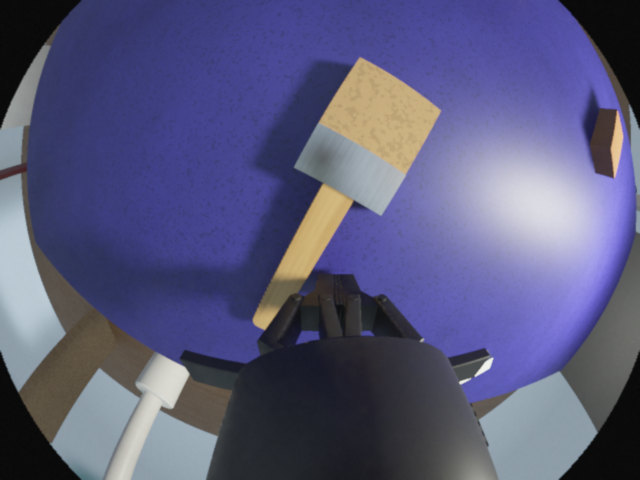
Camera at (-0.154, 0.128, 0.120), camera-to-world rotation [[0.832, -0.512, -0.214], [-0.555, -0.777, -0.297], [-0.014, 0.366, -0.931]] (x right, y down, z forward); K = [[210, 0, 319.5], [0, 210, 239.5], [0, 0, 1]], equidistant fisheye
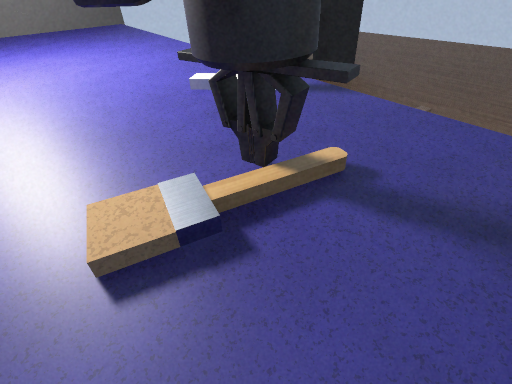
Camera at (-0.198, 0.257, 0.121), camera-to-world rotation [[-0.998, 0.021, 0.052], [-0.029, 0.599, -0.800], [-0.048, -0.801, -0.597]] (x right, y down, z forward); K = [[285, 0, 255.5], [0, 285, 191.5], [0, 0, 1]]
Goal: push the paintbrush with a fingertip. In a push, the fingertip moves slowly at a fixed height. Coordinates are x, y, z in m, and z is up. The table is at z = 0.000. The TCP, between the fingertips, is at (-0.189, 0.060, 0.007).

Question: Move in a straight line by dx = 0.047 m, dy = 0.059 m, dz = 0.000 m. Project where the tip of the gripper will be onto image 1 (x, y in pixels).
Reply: (351, 163)

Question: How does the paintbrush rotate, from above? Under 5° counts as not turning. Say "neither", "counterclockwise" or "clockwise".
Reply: neither

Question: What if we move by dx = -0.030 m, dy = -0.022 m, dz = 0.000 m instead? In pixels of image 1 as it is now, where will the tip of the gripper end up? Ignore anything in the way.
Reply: (316, 324)
